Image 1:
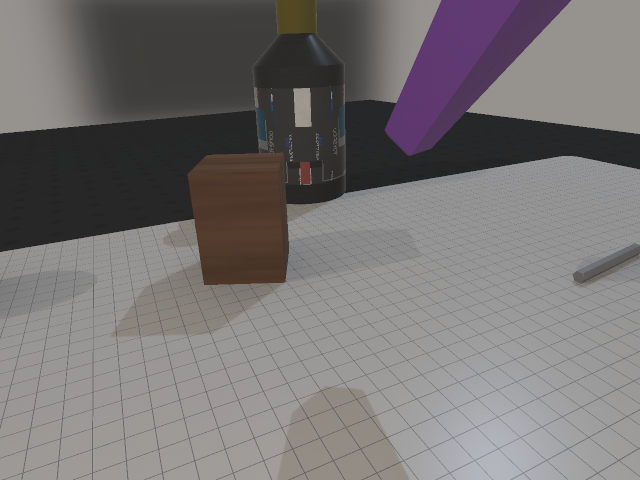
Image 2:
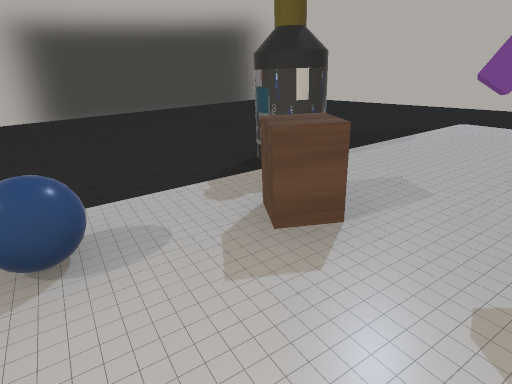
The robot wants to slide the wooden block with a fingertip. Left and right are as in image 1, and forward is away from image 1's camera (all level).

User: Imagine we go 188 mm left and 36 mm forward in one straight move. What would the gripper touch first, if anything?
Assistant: Nothing
